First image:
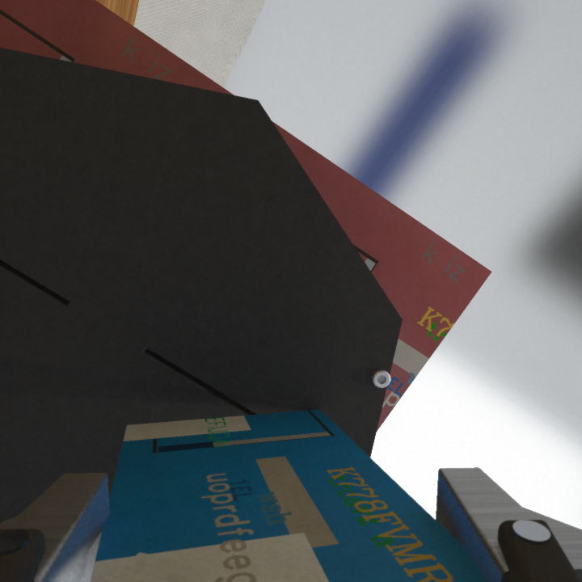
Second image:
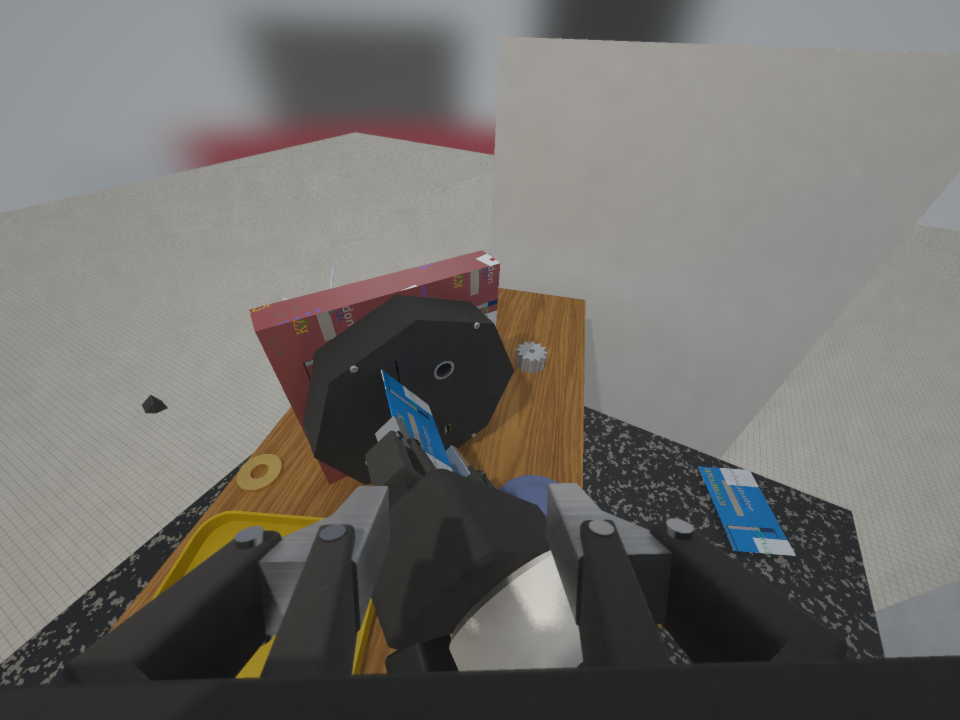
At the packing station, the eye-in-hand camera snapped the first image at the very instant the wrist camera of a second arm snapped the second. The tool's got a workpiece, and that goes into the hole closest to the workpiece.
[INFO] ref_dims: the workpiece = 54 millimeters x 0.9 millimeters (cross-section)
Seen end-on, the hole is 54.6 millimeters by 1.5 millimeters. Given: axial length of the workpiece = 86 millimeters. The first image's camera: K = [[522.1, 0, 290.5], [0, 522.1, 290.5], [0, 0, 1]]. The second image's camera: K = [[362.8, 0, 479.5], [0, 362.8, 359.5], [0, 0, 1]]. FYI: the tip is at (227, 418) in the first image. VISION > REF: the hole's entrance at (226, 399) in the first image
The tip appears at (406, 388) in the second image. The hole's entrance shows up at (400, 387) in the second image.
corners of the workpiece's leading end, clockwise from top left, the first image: (132, 424), (314, 409), (314, 412), (132, 427)
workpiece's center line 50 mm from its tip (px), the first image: (258, 495)
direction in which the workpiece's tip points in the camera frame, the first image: [-0.23, -0.05, 0.97]
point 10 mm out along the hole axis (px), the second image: (405, 395)
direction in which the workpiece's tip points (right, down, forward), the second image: [-0.34, -0.55, 0.76]
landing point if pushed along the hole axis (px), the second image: (403, 384)
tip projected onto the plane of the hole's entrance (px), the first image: (229, 410)
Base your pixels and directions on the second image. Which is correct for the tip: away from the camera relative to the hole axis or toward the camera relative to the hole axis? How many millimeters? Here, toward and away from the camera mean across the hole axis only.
toward, 1.8 mm
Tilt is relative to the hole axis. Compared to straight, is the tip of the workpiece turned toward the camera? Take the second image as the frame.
No
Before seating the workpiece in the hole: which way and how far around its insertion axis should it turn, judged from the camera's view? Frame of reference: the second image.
clockwise 33°
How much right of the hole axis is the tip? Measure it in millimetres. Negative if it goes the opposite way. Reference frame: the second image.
3.0
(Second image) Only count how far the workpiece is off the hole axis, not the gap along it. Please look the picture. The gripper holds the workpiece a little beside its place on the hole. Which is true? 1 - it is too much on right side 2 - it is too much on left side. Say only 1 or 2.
1
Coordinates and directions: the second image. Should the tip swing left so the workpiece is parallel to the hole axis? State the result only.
yes
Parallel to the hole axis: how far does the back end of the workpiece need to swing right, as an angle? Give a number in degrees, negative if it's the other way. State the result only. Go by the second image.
10
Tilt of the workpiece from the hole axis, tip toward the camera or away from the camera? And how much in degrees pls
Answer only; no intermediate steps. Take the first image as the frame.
away, 9°
